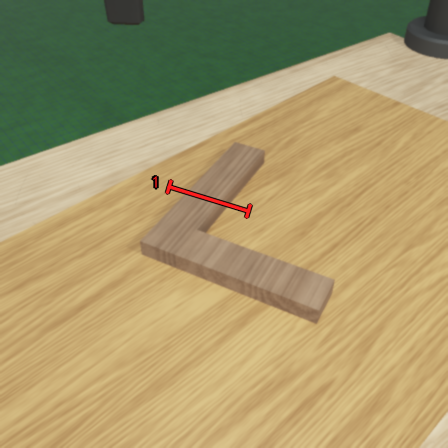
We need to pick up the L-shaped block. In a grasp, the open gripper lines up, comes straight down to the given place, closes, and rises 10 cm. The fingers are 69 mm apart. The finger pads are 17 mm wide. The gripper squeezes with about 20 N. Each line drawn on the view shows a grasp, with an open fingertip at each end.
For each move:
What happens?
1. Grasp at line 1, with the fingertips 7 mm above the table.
It's held firmly, and lifts cleanly.
